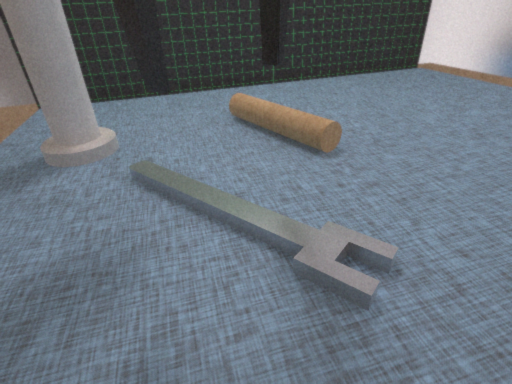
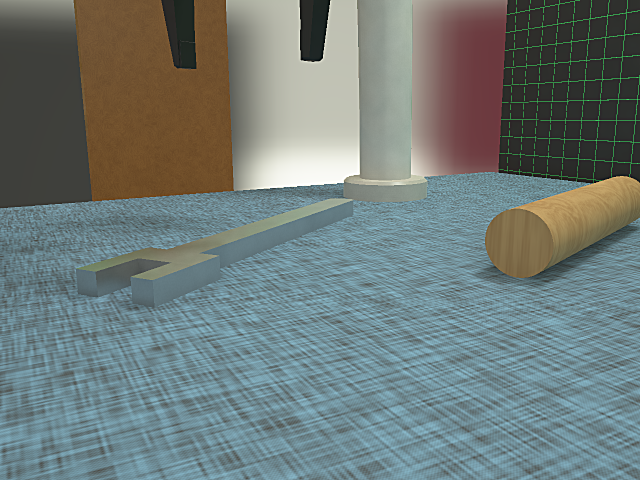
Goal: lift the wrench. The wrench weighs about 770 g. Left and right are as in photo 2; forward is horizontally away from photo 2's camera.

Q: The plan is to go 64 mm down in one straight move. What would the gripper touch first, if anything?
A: Nothing
